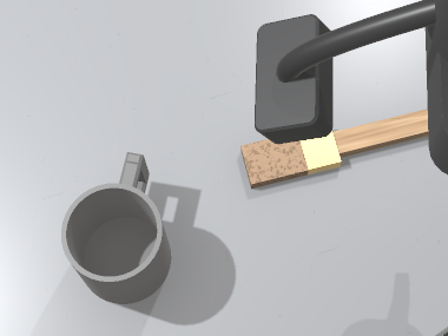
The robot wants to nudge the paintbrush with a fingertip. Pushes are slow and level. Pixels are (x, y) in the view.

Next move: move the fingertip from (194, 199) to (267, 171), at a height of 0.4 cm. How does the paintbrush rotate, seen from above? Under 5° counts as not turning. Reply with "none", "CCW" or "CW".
none
